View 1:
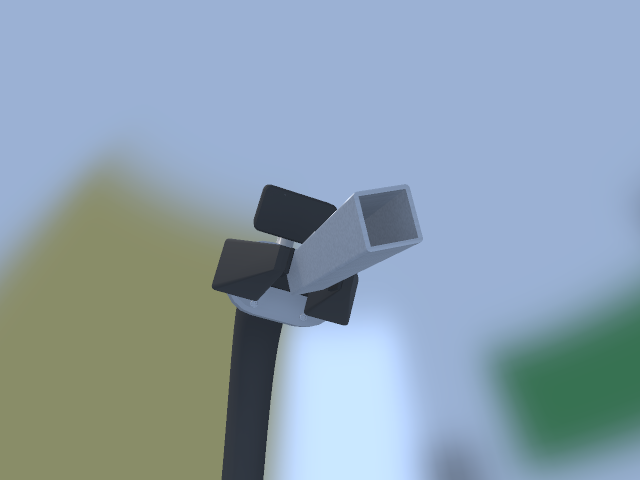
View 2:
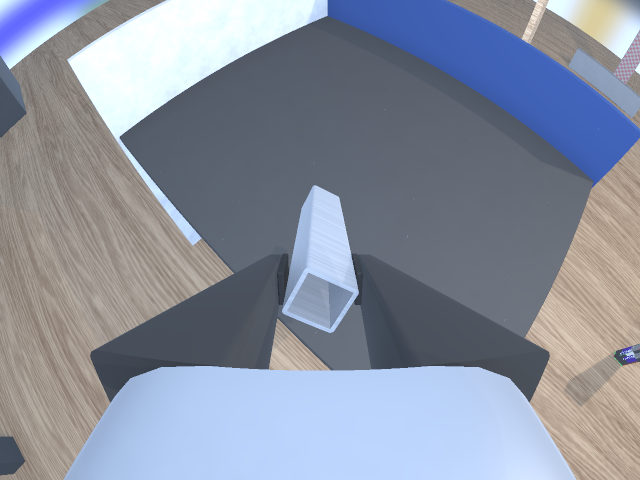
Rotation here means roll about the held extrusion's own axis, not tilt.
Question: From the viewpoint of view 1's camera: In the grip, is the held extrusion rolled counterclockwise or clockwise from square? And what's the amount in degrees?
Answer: counterclockwise, 27.0 deg

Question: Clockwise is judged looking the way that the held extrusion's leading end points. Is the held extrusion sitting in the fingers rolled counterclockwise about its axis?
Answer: no

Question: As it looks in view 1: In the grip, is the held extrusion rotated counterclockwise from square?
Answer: yes
